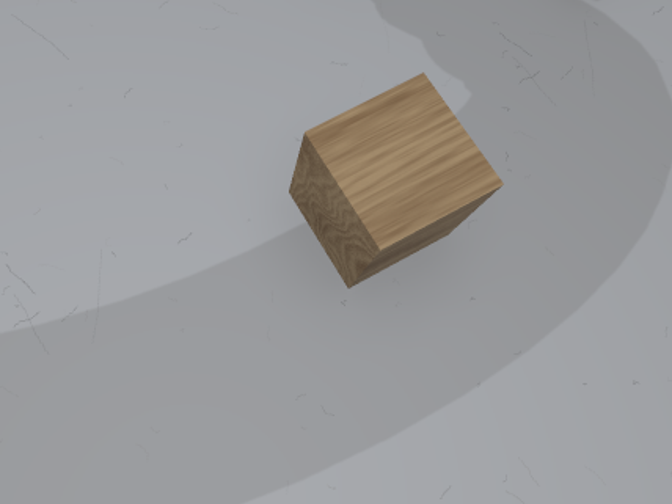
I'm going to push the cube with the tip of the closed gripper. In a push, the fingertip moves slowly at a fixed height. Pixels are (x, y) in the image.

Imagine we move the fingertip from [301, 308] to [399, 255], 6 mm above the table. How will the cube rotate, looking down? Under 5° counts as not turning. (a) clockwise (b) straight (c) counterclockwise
c
